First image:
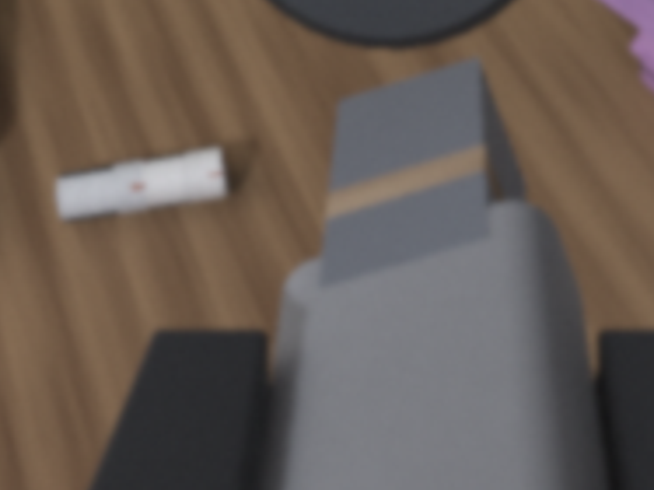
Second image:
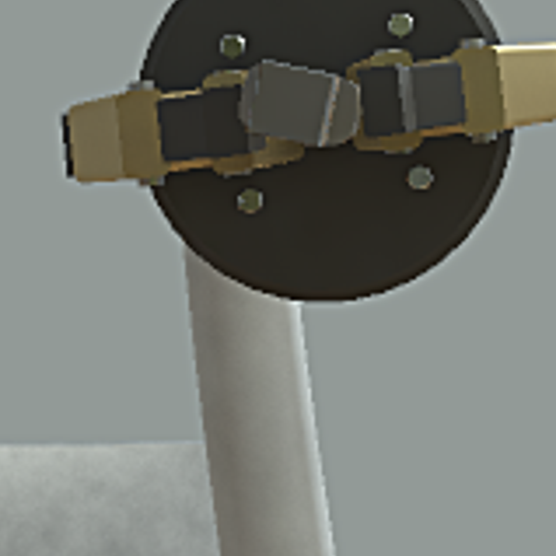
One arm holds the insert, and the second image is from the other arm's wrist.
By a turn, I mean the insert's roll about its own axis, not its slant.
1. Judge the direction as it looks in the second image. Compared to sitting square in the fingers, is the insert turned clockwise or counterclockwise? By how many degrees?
clockwise, 19°

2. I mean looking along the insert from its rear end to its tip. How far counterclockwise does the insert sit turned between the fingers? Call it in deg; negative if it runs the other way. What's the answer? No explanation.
19

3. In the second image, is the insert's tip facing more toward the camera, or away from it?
toward

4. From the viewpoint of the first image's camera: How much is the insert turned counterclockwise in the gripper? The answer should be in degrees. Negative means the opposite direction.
19
